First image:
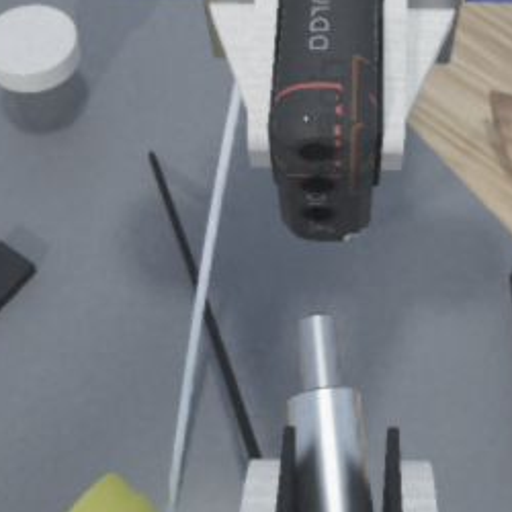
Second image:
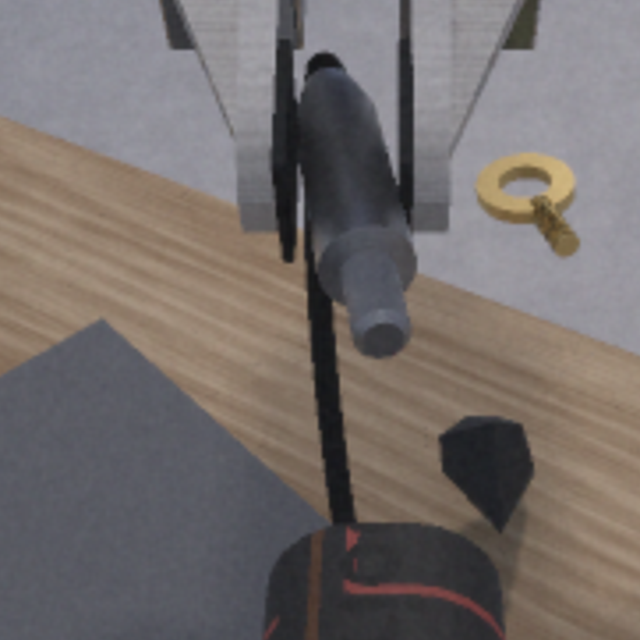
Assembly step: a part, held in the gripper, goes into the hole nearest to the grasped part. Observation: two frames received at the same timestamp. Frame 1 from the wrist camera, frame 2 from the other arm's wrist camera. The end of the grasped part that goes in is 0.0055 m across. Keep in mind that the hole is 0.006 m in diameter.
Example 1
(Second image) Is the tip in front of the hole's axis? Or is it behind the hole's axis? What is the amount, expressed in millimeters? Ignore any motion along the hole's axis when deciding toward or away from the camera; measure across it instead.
In front, 0.6 mm

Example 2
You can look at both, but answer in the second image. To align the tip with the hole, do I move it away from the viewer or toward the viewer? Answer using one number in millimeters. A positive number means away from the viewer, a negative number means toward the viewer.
0.6

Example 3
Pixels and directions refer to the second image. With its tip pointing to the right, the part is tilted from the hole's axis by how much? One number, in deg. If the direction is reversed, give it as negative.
8

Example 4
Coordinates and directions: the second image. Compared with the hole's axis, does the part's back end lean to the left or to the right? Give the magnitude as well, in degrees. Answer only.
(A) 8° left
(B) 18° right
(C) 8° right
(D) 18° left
A

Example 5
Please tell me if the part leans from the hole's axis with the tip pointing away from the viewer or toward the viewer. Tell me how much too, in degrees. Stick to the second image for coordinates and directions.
0°

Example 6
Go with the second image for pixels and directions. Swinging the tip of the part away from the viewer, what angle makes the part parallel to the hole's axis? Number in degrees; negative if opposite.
0
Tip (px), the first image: [316, 316]
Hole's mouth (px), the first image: [316, 152]
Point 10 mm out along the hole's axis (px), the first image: [313, 210]
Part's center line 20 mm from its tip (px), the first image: [330, 473]
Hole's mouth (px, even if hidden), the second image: [400, 571]
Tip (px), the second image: [383, 339]
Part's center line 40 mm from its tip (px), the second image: [335, 119]
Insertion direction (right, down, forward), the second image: [0.00, 0.44, -0.90]
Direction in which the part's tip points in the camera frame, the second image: [0.14, 0.44, -0.89]
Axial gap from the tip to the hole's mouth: 26.3 mm
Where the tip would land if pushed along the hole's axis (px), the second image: [383, 565]
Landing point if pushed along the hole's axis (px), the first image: [323, 150]
